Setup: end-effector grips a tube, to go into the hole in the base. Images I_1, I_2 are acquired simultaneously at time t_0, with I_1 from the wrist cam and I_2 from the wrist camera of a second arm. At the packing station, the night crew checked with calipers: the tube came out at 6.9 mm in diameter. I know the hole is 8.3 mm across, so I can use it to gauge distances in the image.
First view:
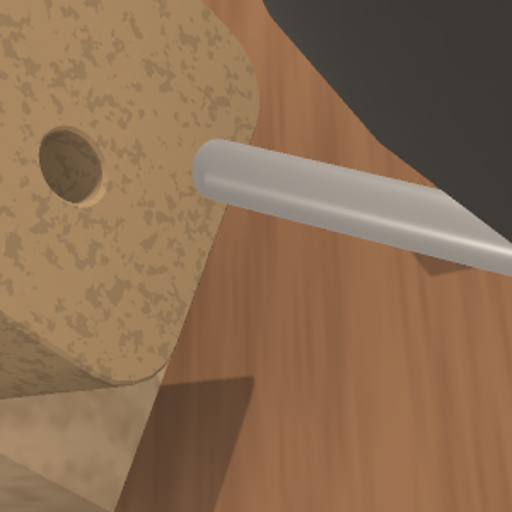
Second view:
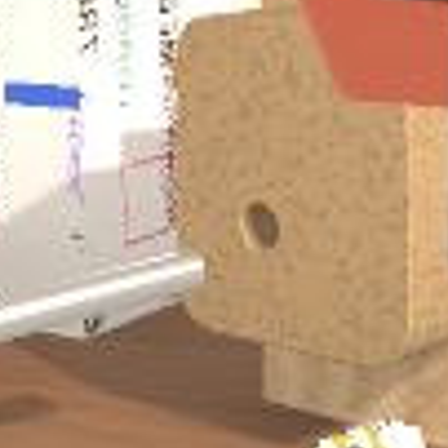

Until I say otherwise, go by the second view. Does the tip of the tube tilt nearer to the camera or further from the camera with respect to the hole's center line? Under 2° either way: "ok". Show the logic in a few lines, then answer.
If it were straight, the tube would be seen about 45° from end-on
It's seen about 64° from end-on
Its tail end leans 64 - 45 = 19° further from the camera, so its tip points nearer to the camera
Answer: Nearer
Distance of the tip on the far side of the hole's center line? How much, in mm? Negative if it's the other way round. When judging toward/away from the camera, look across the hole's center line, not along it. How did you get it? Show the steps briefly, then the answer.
The second view: tip at [194, 268], hole at [259, 227]
The first view: tip at [217, 169], hole at [74, 166]
Let g be the gap along the axis, d the offset away from the second view's camera, and s the offset downward in the second view
s ≈ 4.0 mm
In the second view it looks 12.3 mm out along the axis: 0.67 g + 0.74 d - 0.01 s = 12.3
In the first view it looks 13.6 mm out along the axis: 0.69 g - 0.33 d + 0.65 s = 13.6
Solving: g = 16.7 mm, d = 1.6 mm
Answer: +1.6
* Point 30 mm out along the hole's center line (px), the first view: [288, 127]
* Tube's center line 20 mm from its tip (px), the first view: [353, 203]
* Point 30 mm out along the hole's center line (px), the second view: [139, 258]
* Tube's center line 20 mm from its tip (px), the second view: [89, 296]
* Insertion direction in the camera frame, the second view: [0.68, -0.07, 0.73]
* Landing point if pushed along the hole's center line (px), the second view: [259, 250]
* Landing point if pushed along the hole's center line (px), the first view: [103, 189]
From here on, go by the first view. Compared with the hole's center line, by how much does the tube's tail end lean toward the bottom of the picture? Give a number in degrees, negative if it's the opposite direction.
+17
